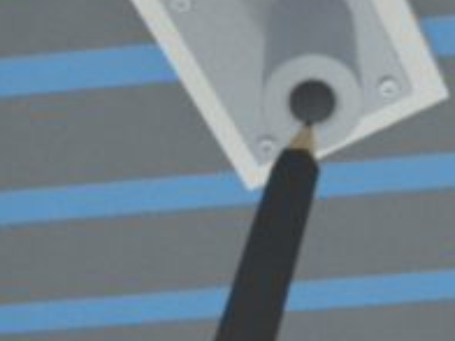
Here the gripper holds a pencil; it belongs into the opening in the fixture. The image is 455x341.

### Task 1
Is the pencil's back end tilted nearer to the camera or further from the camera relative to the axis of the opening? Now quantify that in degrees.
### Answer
further, 1.2°
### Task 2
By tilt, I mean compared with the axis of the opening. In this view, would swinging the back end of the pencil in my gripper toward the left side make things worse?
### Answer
Yes
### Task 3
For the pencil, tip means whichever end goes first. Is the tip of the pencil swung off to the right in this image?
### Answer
Yes.
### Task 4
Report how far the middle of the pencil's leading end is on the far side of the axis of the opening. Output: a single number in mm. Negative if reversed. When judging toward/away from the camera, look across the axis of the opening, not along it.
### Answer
-3.8
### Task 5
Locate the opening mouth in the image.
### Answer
[312, 104]
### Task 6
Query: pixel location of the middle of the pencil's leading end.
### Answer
[309, 122]
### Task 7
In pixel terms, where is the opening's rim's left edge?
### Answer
[288, 105]
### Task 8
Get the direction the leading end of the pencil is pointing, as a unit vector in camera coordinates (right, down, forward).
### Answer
[0.15, -0.64, 0.75]
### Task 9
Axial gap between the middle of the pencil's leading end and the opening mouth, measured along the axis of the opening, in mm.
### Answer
17.5 mm
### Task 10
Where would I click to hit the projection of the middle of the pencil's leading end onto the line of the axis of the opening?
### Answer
[313, 137]
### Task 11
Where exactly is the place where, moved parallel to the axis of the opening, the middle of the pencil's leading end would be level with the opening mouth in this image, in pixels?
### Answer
[308, 89]
